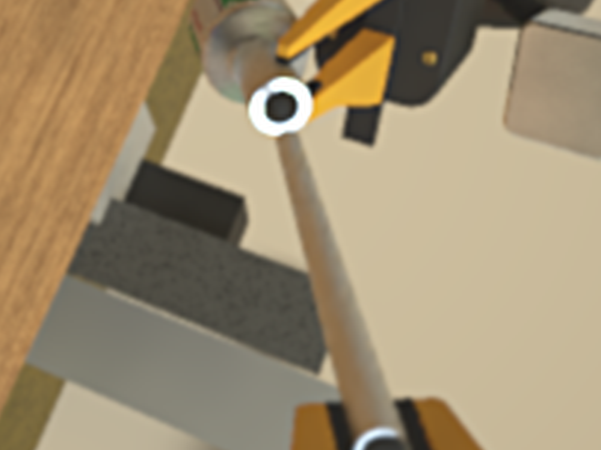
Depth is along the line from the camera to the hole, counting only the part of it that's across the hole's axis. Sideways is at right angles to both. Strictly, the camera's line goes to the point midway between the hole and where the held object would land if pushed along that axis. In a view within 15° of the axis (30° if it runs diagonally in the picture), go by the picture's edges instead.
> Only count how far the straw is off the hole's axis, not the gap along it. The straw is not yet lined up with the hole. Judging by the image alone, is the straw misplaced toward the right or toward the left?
Toward the left

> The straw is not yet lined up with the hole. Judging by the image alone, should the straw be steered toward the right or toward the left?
Toward the right

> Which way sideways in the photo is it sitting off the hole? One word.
left

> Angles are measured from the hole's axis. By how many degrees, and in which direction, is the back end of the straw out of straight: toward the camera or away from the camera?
14°, toward the camera

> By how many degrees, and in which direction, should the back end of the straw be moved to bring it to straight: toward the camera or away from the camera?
14°, away from the camera

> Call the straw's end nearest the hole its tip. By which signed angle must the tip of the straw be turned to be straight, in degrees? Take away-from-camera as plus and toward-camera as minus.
-14°

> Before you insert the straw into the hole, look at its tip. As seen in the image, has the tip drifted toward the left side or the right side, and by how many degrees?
The right side, 2 degrees

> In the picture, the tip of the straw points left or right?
right
